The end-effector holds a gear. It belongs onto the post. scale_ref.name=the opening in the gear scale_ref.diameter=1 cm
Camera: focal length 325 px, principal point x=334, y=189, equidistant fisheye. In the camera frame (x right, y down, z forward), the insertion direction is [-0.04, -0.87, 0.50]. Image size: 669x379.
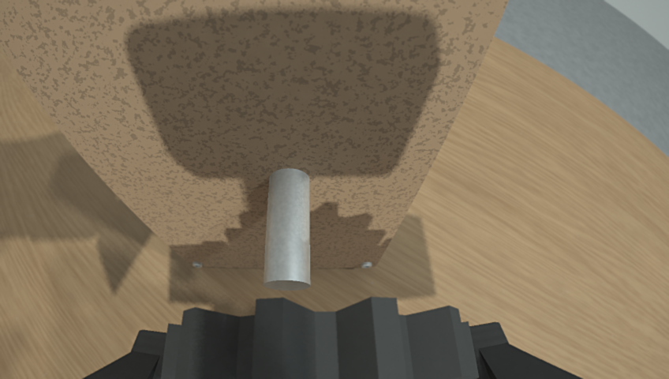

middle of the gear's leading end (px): x=318, y=346
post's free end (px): x=286, y=285
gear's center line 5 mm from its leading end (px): x=319, y=371
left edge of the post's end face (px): x=263, y=285
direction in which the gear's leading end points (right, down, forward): [-0.04, -0.77, 0.63]
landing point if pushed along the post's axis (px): x=317, y=283
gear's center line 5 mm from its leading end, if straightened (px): x=319, y=371
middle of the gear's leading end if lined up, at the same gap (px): x=287, y=347
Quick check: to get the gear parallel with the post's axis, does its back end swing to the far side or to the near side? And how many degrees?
far side, 9 deg
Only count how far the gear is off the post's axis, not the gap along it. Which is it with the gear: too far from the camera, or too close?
Too close to the camera, 2 mm.
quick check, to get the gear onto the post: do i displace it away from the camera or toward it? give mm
away from the camera, 2 mm
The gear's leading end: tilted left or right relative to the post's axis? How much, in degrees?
right, 1 deg
